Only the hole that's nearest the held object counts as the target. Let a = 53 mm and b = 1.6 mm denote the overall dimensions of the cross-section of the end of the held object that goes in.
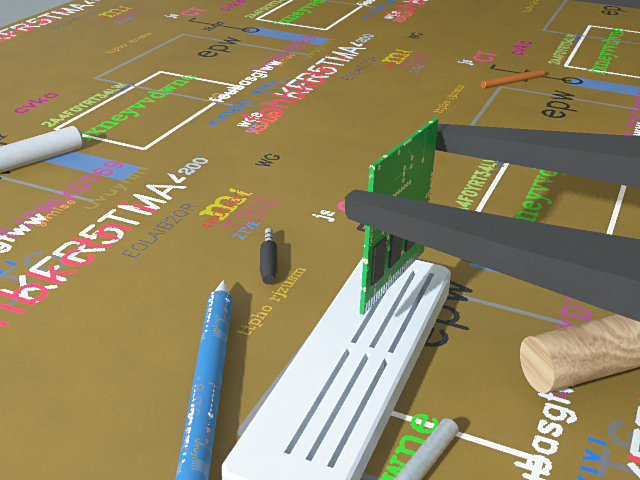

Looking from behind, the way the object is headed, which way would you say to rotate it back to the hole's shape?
Counterclockwise.

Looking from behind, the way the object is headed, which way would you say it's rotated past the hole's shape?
Clockwise.

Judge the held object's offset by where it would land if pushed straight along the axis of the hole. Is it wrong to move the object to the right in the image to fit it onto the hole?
No

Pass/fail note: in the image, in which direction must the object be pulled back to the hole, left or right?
Right

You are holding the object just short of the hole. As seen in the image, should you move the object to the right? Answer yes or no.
Yes

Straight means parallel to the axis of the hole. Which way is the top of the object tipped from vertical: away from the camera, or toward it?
away

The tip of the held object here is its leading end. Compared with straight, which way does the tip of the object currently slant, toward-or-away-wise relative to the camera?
Toward the camera
